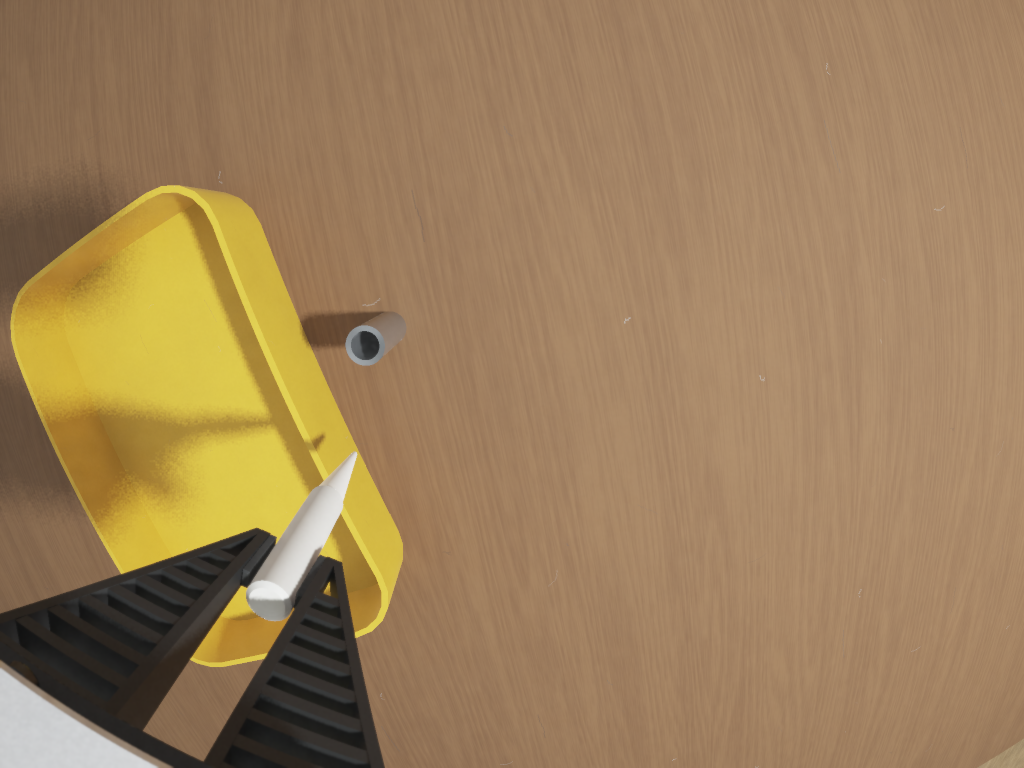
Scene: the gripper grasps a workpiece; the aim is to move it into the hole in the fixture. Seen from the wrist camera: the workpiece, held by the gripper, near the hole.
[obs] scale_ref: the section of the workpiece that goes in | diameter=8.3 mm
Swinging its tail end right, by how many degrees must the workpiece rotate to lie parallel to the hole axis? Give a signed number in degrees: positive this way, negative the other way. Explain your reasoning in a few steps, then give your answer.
Tip at (354, 454)
50 mm back along its center line: (312, 525)
If it were straight, that would be at (304, 526)
The difference has a component of 7.9 px right
At about 3.9 px/mm, that's 7.9 / 3.9 = 2.0 mm
Its tail end leans asin(2.0 / 50) = 2° that way, so its tip points left
=> -2
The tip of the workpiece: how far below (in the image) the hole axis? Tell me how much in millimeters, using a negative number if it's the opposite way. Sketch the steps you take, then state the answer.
Tip at (354, 454), hole at (365, 345)
Gap along the axis ≈ 6.6 mm
Pushed straight in, it lands at (359, 447)
Its miss has a component of 101.8 px down in the image
Scale that way ≈ 3.04 px/mm
Offset = 101.8 / 3.04 = 33.5 mm
=> 33.5
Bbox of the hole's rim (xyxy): [350, 331, 379, 360]
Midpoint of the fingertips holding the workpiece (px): (296, 552)
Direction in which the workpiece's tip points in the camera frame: [-0.05, -0.22, 0.97]
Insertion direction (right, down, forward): [-0.01, -0.23, 0.97]
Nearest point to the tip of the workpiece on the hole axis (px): (359, 349)
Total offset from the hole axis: 33.7 mm
